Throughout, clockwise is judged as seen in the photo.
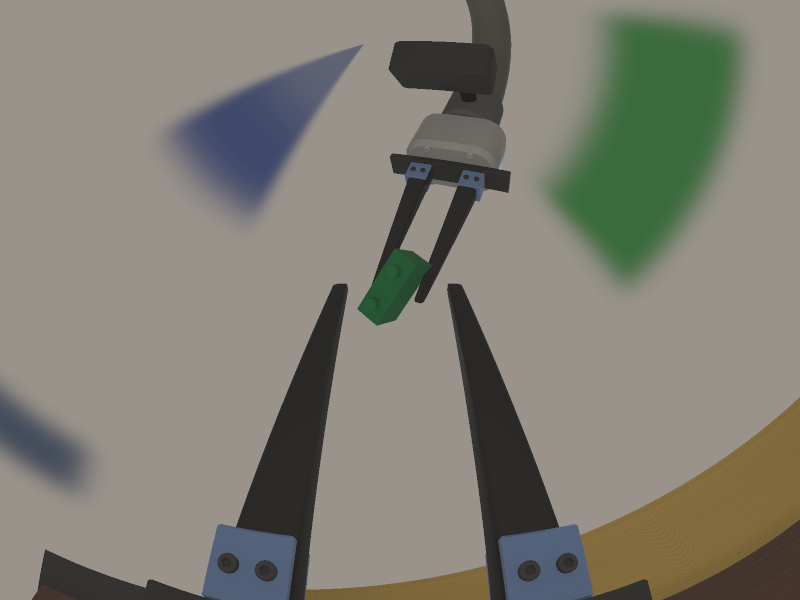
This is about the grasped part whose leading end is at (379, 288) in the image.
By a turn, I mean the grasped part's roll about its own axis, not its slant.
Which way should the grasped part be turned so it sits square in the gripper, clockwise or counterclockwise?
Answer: counterclockwise
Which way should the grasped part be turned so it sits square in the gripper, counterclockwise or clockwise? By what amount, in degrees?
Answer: counterclockwise, 21.9°
